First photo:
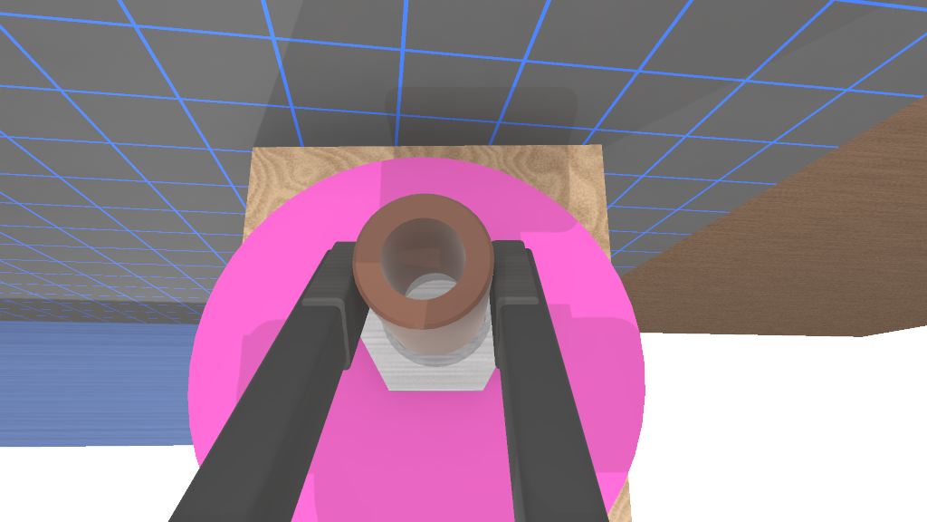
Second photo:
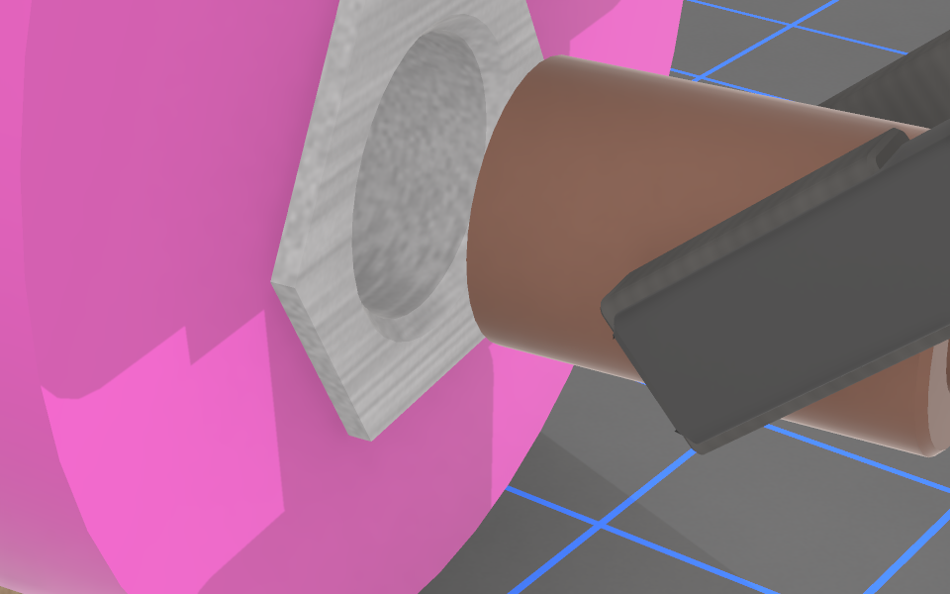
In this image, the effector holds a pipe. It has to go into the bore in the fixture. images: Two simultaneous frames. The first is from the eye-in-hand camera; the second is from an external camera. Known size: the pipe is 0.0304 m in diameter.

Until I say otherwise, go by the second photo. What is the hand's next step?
It's lined up and straight, so guide it straight in.
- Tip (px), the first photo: (434,303)
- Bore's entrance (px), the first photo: (436,310)
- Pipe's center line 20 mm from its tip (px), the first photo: (430,286)
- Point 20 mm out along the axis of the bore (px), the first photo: (433,296)
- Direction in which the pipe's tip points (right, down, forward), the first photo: [0.00, 0.28, 0.96]
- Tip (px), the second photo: (535,201)
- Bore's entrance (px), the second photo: (435,179)
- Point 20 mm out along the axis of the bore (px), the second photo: (610,219)
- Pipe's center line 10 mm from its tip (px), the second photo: (624,222)
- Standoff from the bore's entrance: 11.6 mm
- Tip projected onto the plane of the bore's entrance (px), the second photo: (435,178)
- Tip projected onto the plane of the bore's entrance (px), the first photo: (436,310)
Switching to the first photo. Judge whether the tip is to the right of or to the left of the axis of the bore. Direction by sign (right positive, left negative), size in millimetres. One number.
0.0
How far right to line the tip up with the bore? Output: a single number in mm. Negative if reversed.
0.0
